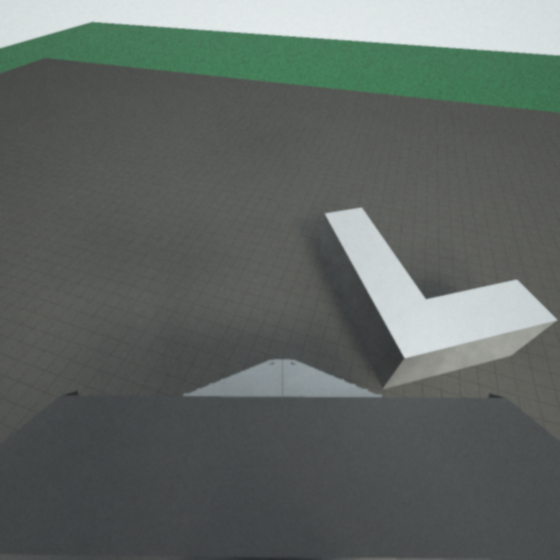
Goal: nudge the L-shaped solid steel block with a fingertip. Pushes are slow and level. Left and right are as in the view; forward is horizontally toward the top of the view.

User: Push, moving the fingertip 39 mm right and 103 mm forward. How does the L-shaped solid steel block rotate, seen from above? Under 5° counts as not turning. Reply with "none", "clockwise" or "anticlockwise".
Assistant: clockwise

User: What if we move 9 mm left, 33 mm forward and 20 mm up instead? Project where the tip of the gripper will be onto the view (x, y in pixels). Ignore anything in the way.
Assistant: [261, 276]

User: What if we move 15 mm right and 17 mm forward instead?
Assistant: [314, 331]

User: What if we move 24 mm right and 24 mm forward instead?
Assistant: [331, 319]
